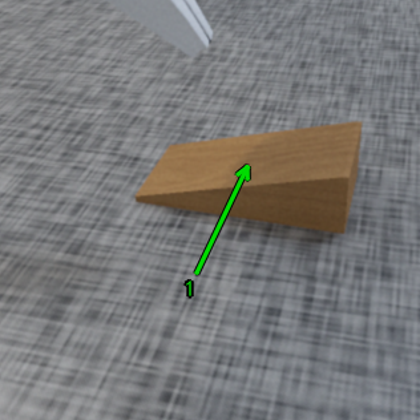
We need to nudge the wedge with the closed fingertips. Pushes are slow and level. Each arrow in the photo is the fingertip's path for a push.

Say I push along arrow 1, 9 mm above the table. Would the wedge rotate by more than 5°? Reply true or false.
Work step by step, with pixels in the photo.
The push goes from (196, 272) to (247, 167).
In the photo, it goes mostly up.
The center of mass is at (274, 174).
The push's line passes left of the center of mass.
Pushing up, left of the center of mass, turns it clockwise.
Answer: true
